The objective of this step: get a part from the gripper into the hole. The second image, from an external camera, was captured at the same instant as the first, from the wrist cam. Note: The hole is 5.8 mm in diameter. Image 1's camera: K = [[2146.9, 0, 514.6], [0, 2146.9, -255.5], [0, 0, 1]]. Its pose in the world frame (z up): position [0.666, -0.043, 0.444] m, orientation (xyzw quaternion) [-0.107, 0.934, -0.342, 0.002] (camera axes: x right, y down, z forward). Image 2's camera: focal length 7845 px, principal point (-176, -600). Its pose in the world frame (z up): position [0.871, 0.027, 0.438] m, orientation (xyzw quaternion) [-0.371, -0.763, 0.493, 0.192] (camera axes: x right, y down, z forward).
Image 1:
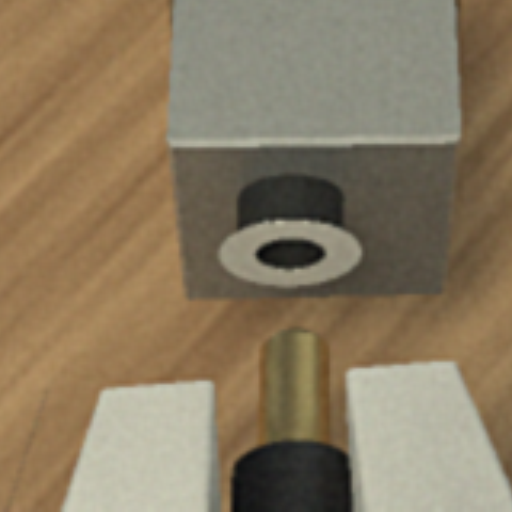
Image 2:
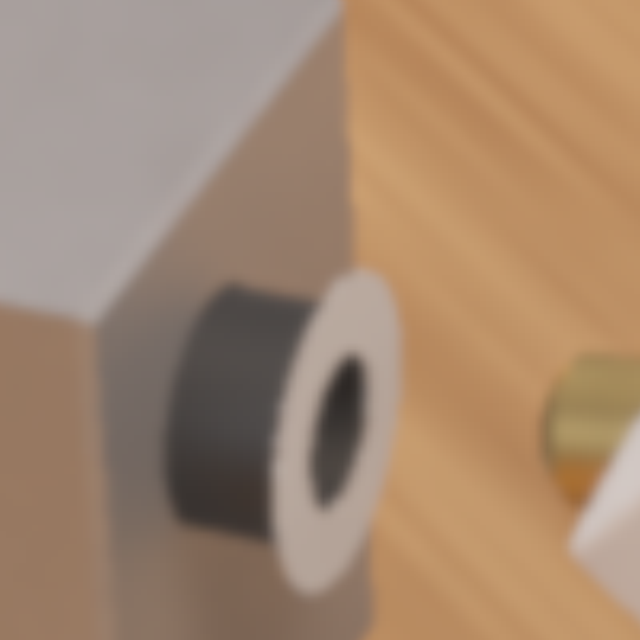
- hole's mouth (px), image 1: (290, 253)
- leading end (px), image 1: (294, 341)
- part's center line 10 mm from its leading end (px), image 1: (294, 459)
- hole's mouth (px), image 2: (338, 430)
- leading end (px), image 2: (561, 428)
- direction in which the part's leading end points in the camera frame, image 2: [-0.88, -0.02, 0.47]
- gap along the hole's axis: 8.4 mm
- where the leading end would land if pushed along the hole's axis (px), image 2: (340, 383)
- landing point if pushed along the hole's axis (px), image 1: (295, 244)
